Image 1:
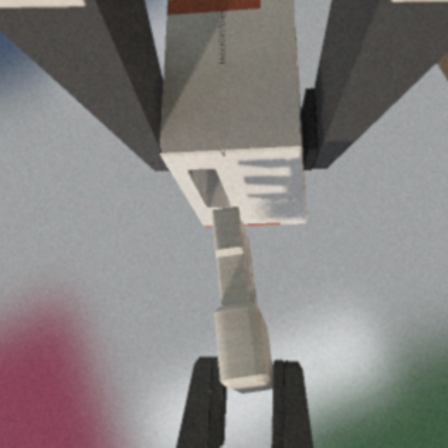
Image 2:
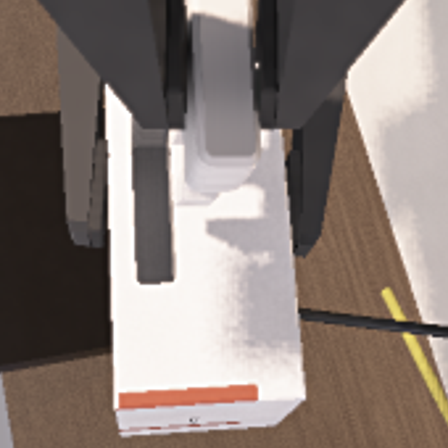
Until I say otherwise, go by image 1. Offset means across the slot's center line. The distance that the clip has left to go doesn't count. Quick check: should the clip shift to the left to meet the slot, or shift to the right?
It should shift to the left.
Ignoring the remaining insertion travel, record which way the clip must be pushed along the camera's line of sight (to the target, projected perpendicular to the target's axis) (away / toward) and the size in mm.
Away, 9 mm
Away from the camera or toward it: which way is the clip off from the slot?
toward
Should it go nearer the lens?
No
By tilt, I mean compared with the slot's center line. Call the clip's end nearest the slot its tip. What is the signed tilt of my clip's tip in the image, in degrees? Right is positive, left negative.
-6.6°
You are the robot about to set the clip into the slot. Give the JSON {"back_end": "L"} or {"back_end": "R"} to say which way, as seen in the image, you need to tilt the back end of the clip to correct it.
{"back_end": "L"}
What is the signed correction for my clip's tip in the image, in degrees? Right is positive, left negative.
6.6°
